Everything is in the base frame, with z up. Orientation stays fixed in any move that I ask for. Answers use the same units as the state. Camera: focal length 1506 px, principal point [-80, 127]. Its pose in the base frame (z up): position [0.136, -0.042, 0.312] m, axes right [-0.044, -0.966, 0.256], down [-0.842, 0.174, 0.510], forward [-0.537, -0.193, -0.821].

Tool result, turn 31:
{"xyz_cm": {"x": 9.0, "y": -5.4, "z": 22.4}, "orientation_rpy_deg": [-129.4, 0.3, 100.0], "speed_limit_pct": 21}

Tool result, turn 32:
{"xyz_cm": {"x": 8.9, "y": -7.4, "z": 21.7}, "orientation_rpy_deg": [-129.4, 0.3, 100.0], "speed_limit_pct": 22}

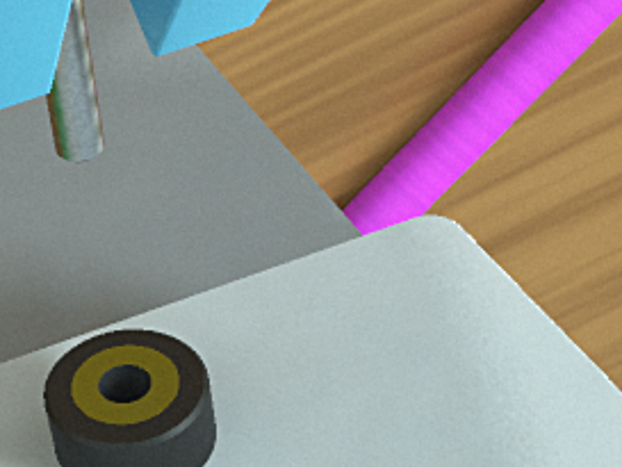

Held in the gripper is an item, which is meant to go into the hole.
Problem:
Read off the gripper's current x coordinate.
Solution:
8.9
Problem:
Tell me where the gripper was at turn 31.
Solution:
{"x": 9.0, "y": -5.4, "z": 22.4}
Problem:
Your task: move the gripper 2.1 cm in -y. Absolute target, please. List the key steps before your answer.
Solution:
Now at {"x": 8.9, "y": -7.4, "z": 21.7}
Move by {"x": 0.0, "y": -2.1, "z": 0.0}
x: 8.9 + 0.0 = 8.9
y: -7.4 - 2.1 = -9.5
z: 21.7 + 0.0 = 21.7
Answer: {"x": 8.9, "y": -9.5, "z": 21.7}
